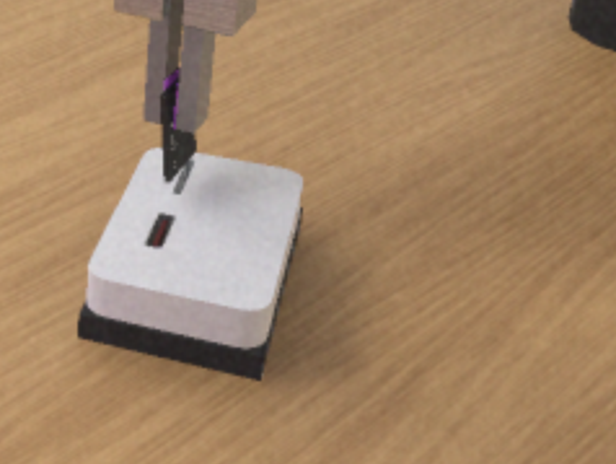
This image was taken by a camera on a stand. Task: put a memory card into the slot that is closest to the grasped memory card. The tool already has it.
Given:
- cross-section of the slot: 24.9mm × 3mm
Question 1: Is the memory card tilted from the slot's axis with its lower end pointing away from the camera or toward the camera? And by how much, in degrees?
Toward, 1 deg
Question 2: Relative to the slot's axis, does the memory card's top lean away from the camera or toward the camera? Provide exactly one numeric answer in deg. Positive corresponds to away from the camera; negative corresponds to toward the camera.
+1
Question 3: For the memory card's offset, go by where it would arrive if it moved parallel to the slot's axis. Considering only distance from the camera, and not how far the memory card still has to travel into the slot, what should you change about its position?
Move it farther from the camera
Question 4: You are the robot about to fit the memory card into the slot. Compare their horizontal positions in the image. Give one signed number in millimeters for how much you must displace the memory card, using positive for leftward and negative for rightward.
-1.4 mm
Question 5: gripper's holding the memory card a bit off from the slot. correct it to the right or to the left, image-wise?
to the right
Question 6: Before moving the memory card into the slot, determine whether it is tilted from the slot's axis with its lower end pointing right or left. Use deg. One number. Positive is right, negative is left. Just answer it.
+6
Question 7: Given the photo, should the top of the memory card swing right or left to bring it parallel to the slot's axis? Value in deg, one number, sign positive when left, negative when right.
-6
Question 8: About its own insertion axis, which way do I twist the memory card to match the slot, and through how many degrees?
Counterclockwise, through 10 degrees.
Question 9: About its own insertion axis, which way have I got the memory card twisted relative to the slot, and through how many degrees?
Clockwise, through 10 degrees.
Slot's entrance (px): [184, 176]
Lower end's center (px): [180, 166]
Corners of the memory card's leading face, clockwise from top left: [190, 150], [196, 151], [169, 183], [164, 182]
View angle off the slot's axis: 60 deg
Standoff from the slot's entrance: 7.7 mm
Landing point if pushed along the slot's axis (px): [178, 186]
